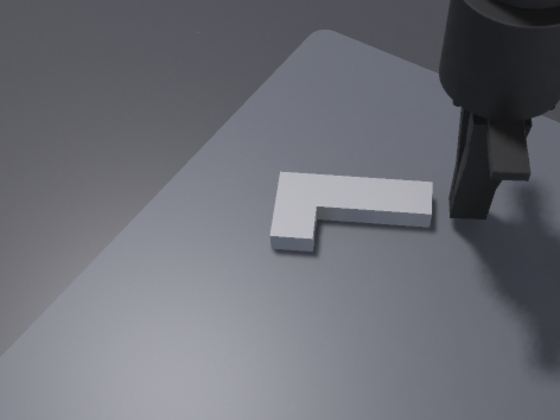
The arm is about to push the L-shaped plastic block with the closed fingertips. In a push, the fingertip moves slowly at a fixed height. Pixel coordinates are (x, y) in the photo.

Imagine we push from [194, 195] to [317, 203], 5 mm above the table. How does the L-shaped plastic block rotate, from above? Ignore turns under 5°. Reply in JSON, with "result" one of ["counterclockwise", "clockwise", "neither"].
{"result": "neither"}
